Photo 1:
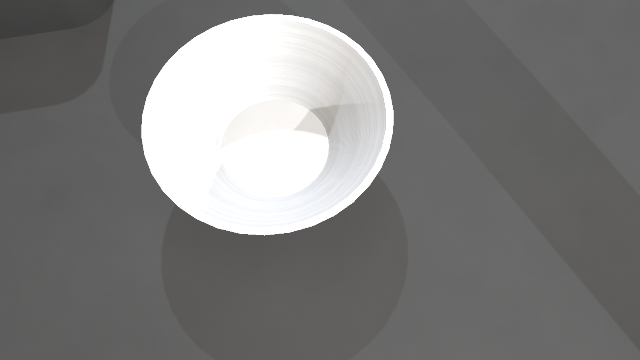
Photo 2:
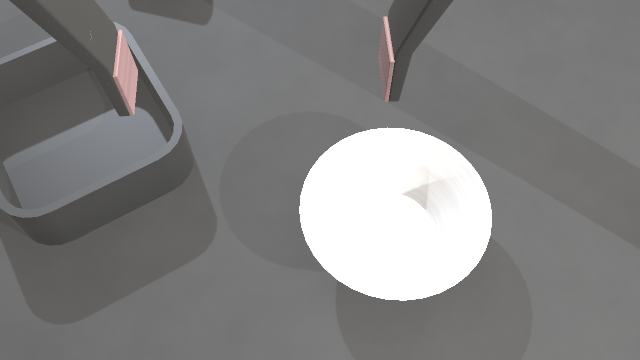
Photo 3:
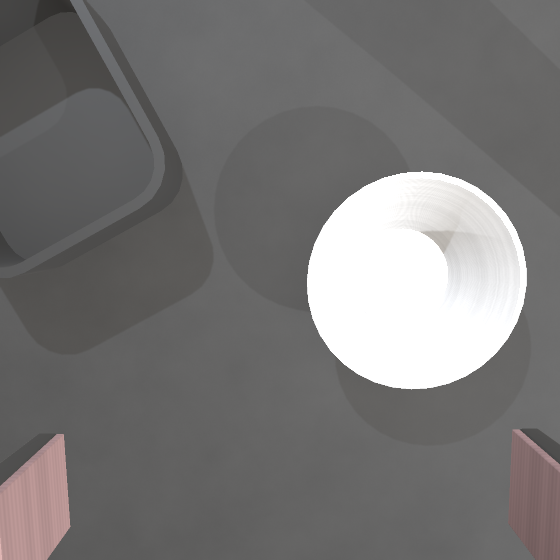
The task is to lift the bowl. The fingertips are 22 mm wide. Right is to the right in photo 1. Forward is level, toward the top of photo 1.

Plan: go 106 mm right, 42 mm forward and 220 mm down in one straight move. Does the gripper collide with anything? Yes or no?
Yes
